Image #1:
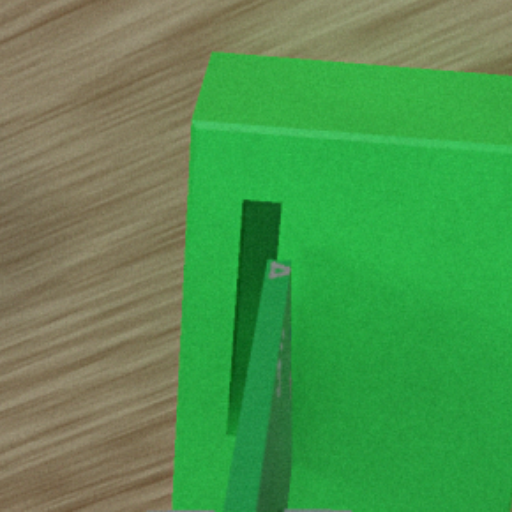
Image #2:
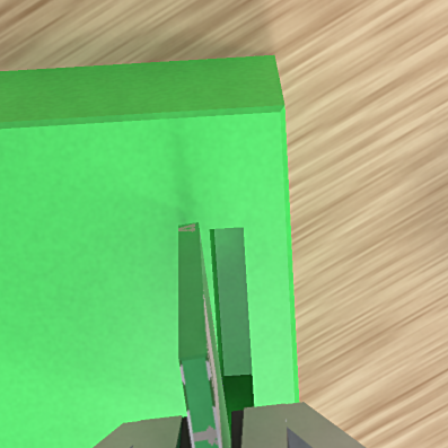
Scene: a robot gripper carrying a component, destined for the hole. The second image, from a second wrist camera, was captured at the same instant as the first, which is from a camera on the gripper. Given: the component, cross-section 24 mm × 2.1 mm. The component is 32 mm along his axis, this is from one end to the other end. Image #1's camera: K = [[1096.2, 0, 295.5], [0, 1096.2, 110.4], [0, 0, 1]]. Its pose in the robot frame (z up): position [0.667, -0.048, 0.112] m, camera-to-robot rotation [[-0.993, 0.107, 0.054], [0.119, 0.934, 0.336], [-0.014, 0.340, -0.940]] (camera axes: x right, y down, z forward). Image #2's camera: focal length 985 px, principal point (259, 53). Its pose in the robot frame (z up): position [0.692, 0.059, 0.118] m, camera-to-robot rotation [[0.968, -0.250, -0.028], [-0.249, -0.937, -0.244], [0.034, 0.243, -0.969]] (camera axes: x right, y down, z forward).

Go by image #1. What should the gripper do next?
Tilt the component's back end 3° to the right and 7° nearer to the camera, pivoting on its leading end. Turn it 4° clockwise, as seen from its back end. Move the component 0.3 cm to the left and 0.3 cm nearer to the camera. Then guide it straight in.
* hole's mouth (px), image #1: (252, 323)
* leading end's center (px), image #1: (280, 367)
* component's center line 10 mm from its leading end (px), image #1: (269, 444)
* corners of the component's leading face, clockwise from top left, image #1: (267, 258), (291, 259), (292, 465), (270, 464)
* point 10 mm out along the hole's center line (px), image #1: (247, 384)
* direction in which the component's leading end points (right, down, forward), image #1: [0.08, -0.44, 0.89]
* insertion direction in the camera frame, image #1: [0.01, -0.34, 0.94]
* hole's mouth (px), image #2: (233, 336)
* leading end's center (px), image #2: (204, 333)
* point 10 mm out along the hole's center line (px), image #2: (234, 389)
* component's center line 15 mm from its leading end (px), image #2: (209, 401)
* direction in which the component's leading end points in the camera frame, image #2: [-0.08, -0.12, 0.99]
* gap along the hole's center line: 0.3 cm
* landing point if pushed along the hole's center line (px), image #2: (205, 317)
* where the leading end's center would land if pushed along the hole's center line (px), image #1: (281, 348)
